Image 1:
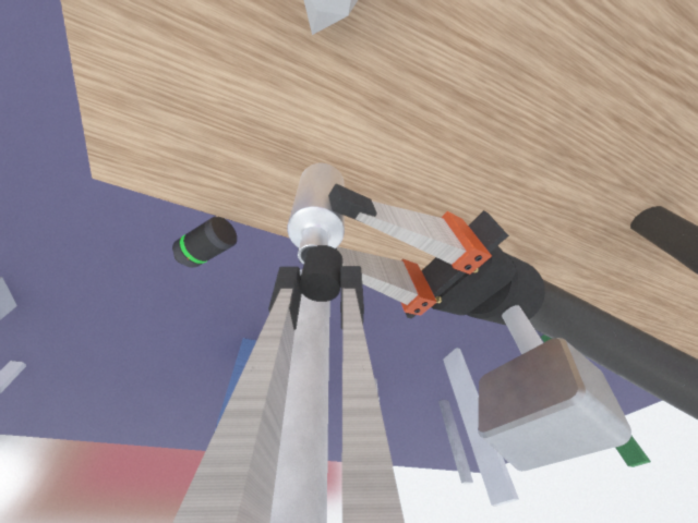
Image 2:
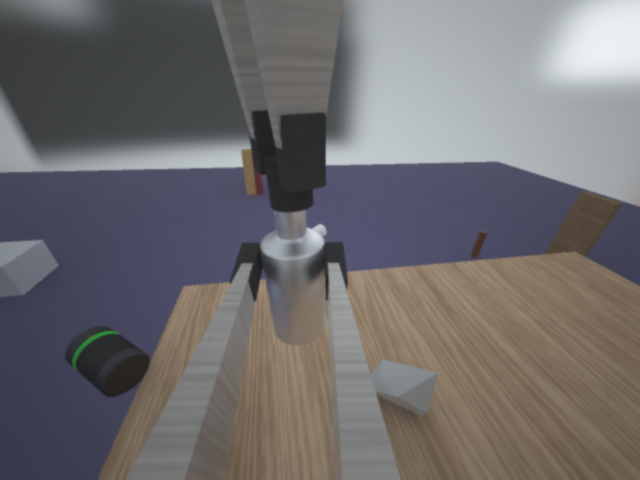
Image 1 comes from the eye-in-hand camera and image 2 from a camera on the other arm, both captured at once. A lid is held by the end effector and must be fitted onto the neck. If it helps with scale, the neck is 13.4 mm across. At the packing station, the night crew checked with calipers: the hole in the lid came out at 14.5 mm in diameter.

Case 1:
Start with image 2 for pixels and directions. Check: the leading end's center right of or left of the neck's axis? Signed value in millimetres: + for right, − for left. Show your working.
Leading end at [292, 204], neck at [289, 201]
Gap along the axis ≈ 0.6 mm
Pushed straight on, it lands at [292, 206]
Its miss has a component of 3.0 px right
Scale that way ≈ 2.47 px/mm
Offset = 3.0 / 2.47 = 1.2 mm
=> 1.2

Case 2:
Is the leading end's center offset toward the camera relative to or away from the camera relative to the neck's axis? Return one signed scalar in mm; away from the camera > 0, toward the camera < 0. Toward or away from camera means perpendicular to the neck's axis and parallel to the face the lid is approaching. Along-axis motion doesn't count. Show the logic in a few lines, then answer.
Image 2: leading end at [292, 204], neck at [289, 201]
Image 1: leading end at [324, 259], neck at [312, 256]
Let g be the gap along the axis, d the offset away from image 2's camera, and s the offset to the right in image 2
s ≈ 1.2 mm
In image 2 it looks -1.4 mm out along the axis: 0.93 g + 0.37 d = -1.4
In image 1 it looks 5.4 mm across the axis (right is positive): -0.97 d + 0.24 s = 5.4
Solving: g = 0.6 mm, d = -5.3 mm
=> -5.3

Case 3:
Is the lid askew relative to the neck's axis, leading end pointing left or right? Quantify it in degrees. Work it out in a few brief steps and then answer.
Leading end at [292, 204]
10 mm back along its center line: [289, 179]
If it were straight, that would be at [290, 180]
The difference has a component of 0.6 px left
At about 2.66 px/mm, that's 0.6 / 2.66 = 0.2 mm
Its back end leans asin(0.2 / 10) = 1° that way, so its leading end points right
=> 1 degree right

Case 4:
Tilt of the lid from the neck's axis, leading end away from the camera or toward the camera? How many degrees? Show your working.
Leading end at [292, 204]
10 mm back along its center line: [289, 179]
If it were straight, that would be at [290, 180]
The difference has a component of 0.4 px away from the camera
At about 0.79 px/mm, that's 0.4 / 0.79 = 0.5 mm
Its back end leans asin(0.5 / 10) = 3° that way, so its leading end points toward the camera
=> 3 degrees toward
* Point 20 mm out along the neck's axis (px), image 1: [308, 288]
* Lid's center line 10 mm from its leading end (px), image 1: [321, 274]
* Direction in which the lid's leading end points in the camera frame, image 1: [0.04, -0.66, 0.75]
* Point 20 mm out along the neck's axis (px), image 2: [284, 151]
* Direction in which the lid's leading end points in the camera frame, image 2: [0.04, 0.89, 0.46]
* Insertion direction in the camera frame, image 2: [0.02, 0.86, 0.51]
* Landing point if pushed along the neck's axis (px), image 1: [324, 258]
